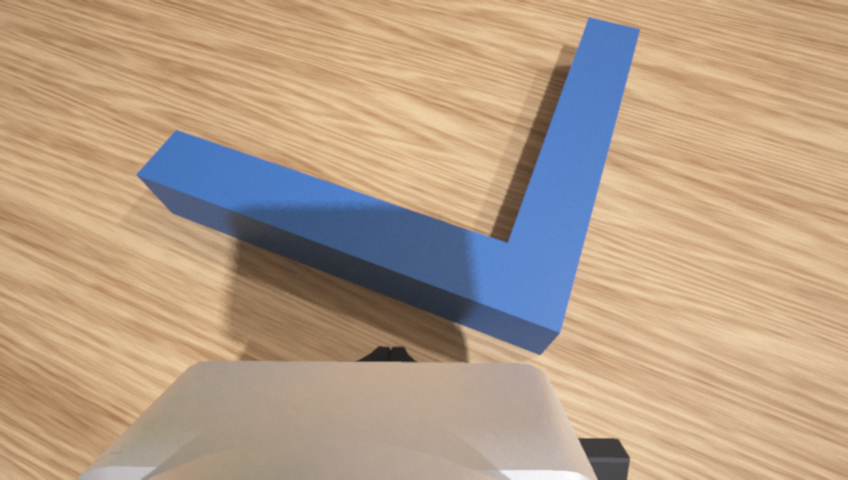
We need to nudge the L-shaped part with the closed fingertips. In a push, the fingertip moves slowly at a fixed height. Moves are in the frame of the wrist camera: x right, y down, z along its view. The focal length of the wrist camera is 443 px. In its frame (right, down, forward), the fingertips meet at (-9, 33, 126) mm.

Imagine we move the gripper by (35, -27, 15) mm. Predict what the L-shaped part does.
It slides, and turns counterclockwise by about 15° (seen from above).
